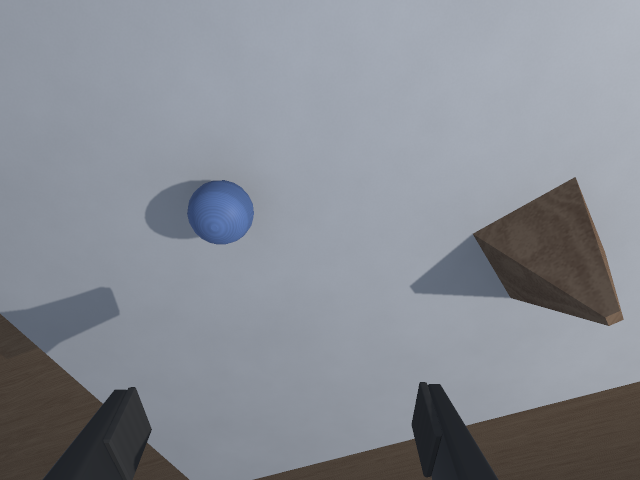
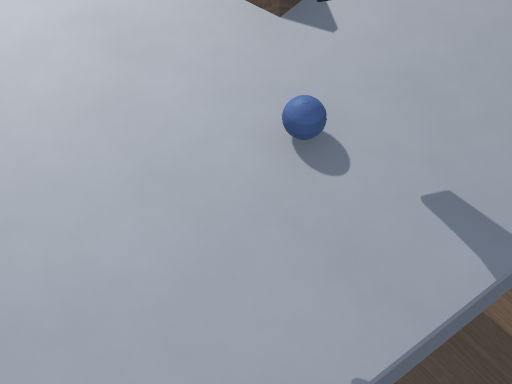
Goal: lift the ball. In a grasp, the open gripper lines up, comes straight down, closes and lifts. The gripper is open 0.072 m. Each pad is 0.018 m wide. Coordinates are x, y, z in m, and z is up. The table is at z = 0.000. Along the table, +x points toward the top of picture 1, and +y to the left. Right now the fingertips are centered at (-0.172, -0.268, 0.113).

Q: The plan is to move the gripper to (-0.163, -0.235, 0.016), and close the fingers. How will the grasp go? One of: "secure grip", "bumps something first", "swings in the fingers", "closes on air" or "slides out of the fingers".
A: secure grip
